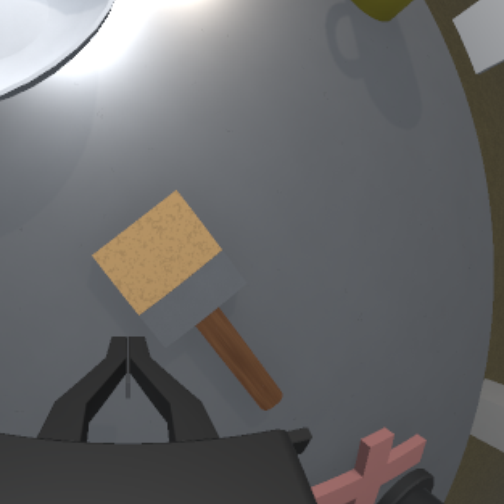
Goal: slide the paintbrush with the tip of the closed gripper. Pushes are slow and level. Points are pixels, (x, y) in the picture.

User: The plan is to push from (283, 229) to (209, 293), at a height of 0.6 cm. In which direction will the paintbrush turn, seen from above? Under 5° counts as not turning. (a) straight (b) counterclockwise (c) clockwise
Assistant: a
